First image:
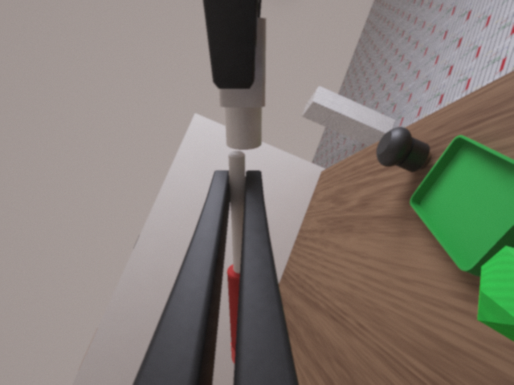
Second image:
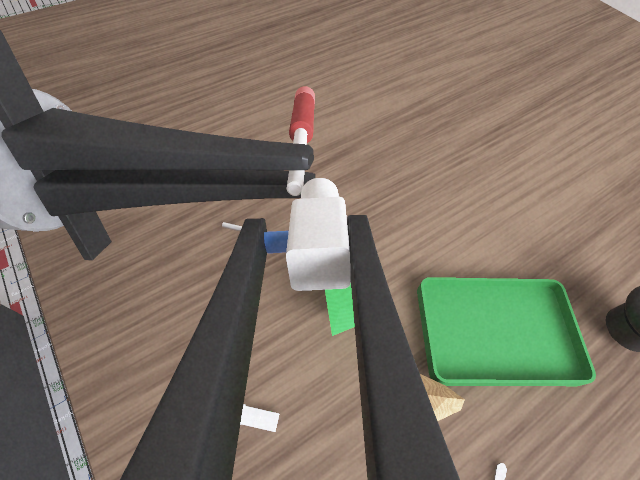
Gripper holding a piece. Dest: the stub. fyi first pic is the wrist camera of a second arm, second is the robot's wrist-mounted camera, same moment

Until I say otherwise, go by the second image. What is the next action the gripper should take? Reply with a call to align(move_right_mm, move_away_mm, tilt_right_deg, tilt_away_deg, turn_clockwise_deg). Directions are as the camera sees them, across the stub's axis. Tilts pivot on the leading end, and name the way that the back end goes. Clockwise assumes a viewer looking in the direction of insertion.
align(-9.1, -1.0, 0, 0, 0)
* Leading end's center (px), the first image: (244, 144)
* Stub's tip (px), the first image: (236, 152)
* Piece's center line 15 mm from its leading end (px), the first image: (243, 103)
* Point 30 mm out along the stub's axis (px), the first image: (233, 59)
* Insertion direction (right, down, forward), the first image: [0.00, 0.90, 0.44]
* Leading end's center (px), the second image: (319, 193)
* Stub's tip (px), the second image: (294, 189)
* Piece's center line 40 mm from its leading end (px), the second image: (319, 267)
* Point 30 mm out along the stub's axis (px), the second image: (289, 240)
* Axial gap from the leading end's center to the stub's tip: 0.1 mm
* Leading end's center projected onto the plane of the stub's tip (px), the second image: (319, 193)
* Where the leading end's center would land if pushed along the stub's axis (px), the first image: (244, 145)
